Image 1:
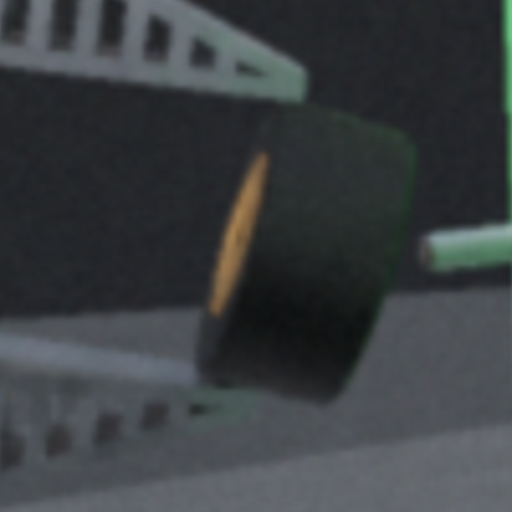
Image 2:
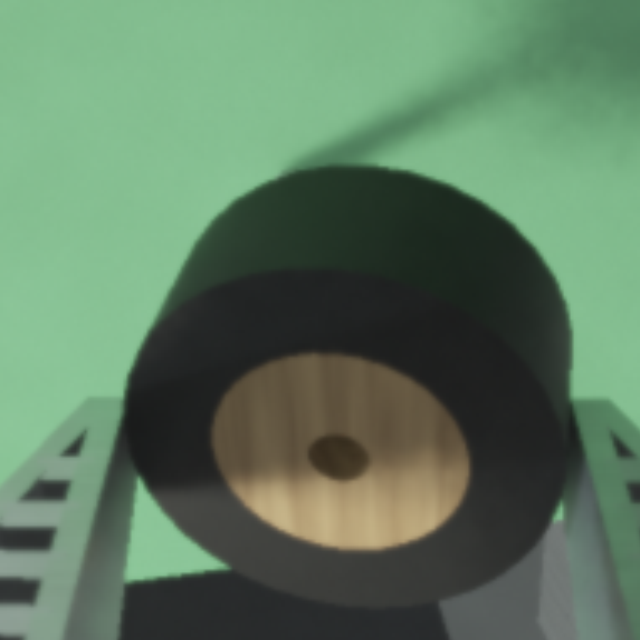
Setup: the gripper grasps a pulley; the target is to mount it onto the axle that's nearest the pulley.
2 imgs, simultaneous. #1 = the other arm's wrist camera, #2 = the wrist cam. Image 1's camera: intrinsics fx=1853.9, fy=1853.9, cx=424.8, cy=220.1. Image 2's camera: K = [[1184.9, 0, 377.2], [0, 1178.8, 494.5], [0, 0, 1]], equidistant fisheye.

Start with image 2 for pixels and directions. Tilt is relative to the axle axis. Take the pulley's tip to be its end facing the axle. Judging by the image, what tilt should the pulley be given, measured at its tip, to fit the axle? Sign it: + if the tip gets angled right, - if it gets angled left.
-22°
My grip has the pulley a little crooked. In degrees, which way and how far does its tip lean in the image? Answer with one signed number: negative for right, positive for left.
-22°
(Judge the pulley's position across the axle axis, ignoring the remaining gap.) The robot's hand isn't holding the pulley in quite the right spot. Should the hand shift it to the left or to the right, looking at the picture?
It should shift it to the left.
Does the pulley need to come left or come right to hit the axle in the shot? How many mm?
Left, 1.5 mm
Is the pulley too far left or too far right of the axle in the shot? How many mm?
Right, 1.5 mm
